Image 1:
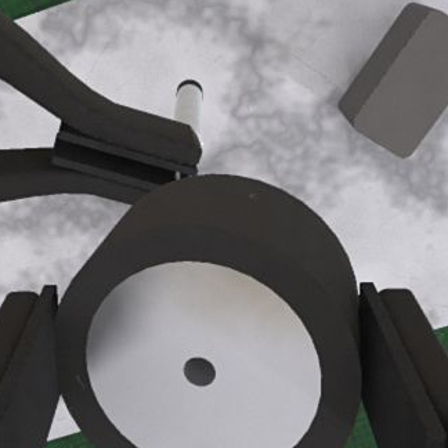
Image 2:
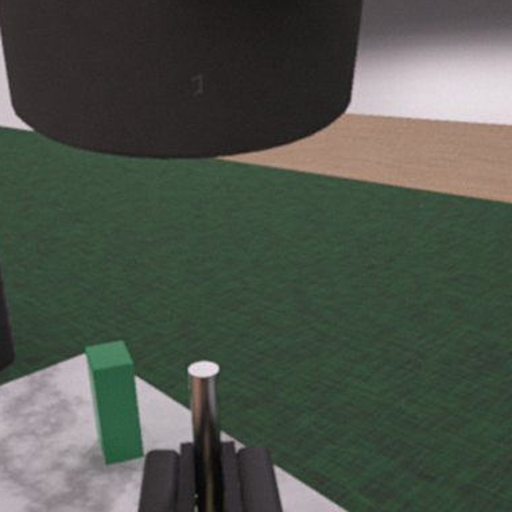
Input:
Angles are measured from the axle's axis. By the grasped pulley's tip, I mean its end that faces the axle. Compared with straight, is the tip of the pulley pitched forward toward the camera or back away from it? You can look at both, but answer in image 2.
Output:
The tip is pitched back away from the camera.
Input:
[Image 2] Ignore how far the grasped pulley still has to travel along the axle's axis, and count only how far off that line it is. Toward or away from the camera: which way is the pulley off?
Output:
Away from the camera
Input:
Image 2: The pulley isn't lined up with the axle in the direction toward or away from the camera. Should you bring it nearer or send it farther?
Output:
Nearer
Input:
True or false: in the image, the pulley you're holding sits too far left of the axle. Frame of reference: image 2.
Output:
True
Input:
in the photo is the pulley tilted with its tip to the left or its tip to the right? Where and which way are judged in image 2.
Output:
left
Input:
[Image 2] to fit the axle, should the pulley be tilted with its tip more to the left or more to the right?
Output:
right
